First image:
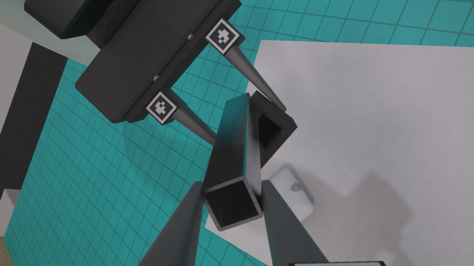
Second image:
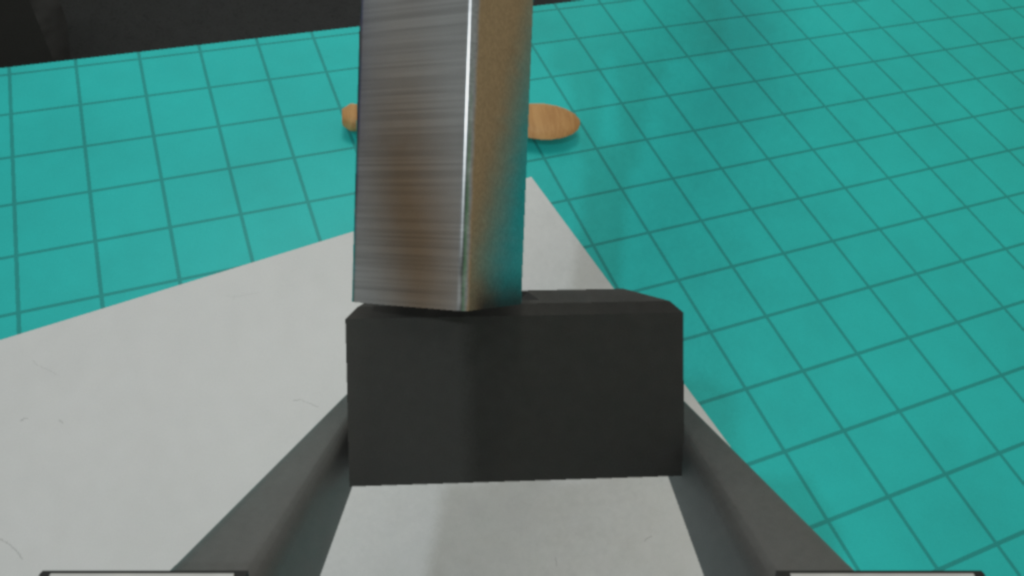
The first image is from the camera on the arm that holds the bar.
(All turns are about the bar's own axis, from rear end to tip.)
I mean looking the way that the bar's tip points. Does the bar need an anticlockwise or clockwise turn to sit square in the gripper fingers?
clockwise
